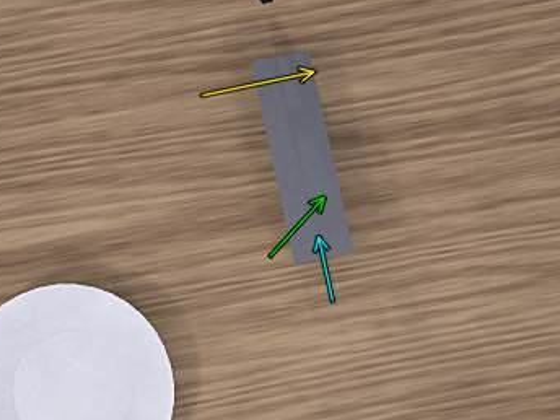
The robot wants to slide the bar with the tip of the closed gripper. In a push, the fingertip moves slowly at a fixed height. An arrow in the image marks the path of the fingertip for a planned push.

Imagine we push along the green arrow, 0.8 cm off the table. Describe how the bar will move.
It slides, and turns counterclockwise by about 25° (seen from above).
